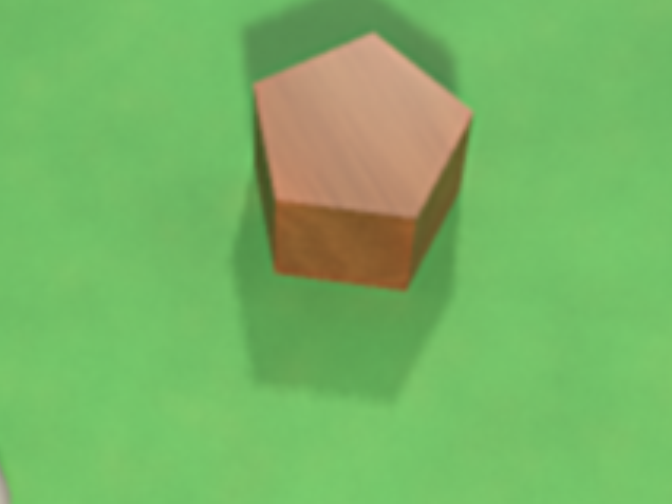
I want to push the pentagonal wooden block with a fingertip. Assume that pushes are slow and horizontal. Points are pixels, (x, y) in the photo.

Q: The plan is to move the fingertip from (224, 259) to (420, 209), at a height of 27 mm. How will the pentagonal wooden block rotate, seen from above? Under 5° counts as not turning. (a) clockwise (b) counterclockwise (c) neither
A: b
